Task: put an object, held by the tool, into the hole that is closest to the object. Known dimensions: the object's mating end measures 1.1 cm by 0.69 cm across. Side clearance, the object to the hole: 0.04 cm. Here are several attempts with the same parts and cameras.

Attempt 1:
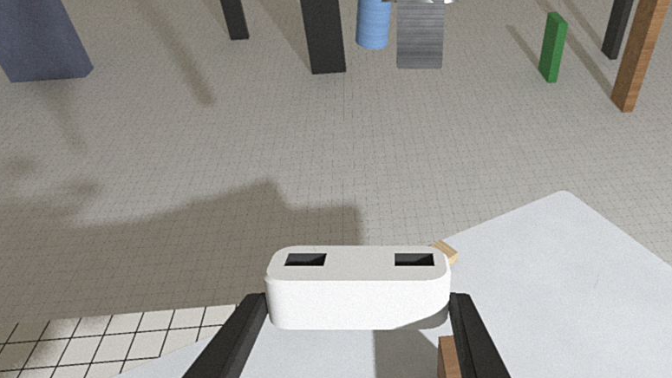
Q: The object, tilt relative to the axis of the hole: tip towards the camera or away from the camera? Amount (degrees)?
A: 0.0°
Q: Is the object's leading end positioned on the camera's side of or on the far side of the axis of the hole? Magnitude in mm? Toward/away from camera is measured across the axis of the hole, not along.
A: 0.0 mm

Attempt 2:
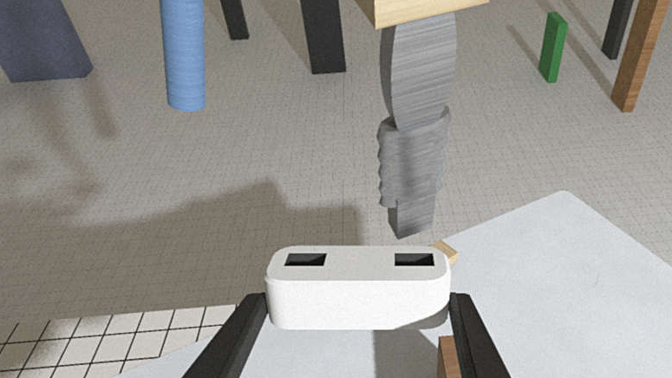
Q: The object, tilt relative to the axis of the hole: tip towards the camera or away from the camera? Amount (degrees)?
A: away, 27.6°
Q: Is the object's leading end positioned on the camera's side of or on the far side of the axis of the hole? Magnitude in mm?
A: far side, 0.2 mm

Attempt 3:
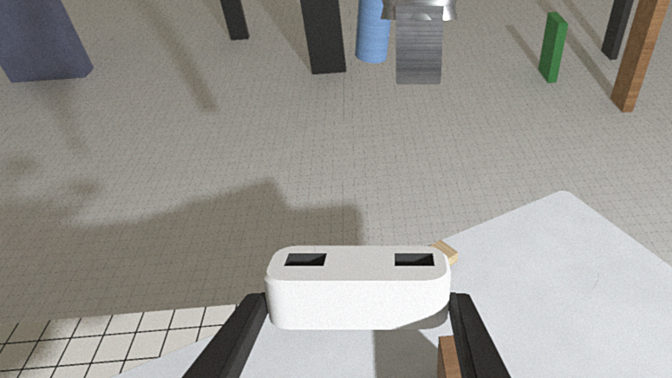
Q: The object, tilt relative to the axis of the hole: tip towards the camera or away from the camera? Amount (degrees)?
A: towards, 0.1°
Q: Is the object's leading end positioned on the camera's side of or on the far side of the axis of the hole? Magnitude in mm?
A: camera's side, 0.1 mm

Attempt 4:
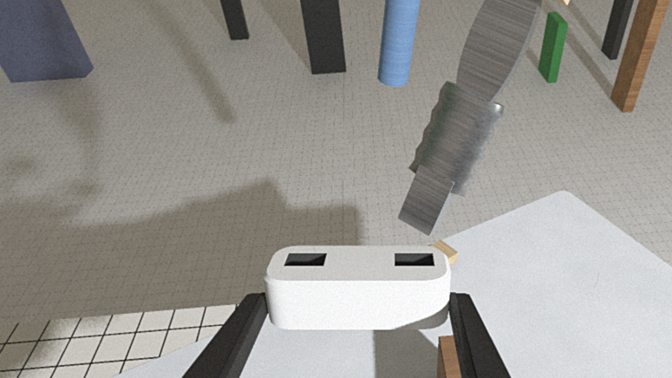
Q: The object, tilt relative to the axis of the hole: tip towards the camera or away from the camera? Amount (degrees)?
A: towards, 1.2°
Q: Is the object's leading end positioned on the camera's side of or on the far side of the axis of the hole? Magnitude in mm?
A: far side, 2.4 mm

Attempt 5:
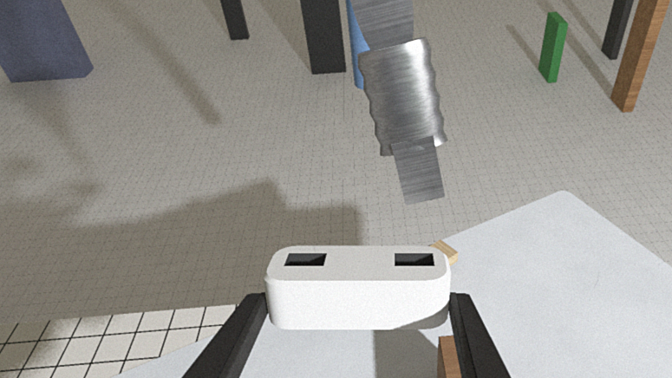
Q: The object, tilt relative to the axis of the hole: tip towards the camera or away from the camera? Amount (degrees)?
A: away, 1.6°
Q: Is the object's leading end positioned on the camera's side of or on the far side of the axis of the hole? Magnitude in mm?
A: camera's side, 1.2 mm
